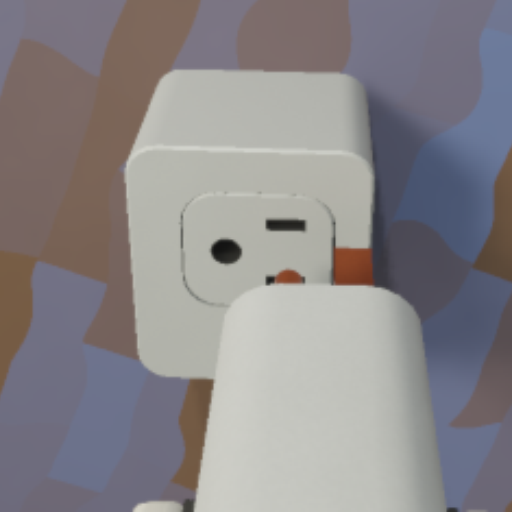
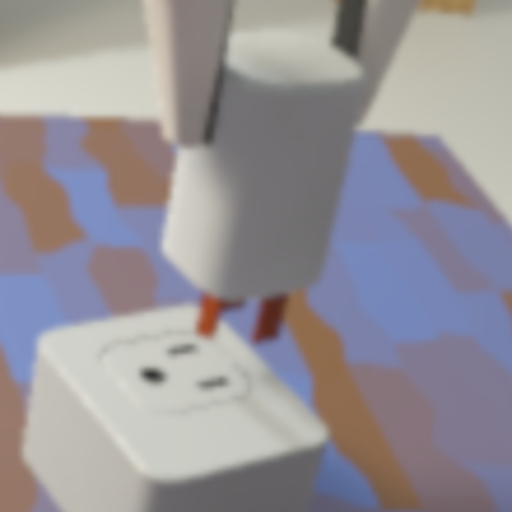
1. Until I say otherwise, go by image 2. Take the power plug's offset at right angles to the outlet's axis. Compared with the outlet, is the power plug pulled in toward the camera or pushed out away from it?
Pushed out
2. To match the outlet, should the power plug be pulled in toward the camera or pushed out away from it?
Pulled in
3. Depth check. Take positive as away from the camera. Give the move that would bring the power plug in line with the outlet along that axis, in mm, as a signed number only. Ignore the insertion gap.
-8.2
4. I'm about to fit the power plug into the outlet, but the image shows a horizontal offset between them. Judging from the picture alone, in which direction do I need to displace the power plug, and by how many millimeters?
Left, 8.7 mm.
